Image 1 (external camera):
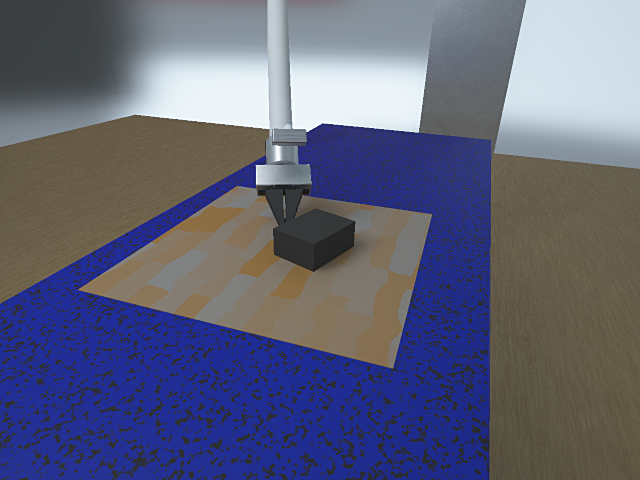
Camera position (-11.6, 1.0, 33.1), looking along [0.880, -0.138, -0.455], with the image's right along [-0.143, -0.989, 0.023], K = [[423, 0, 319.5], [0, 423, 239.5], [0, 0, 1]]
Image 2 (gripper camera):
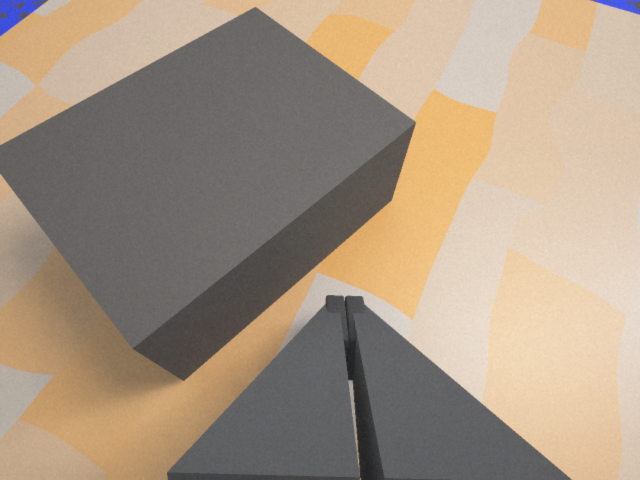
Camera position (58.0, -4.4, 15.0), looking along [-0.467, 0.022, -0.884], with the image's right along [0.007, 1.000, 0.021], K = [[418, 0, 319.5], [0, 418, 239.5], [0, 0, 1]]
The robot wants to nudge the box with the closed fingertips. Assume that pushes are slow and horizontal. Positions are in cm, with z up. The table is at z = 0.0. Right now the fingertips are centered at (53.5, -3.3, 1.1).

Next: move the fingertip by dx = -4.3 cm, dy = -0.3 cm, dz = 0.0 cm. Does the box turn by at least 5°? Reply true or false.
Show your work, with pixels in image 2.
The push goes from (343, 313) to (333, 208).
In image 2, it goes mostly up.
The center of mass is at (222, 180). Projected to the push's height, it's at (228, 200).
The push's line passes right of the center of mass.
Pushing up, right of the center of mass, turns it counterclockwise.
Answer: true
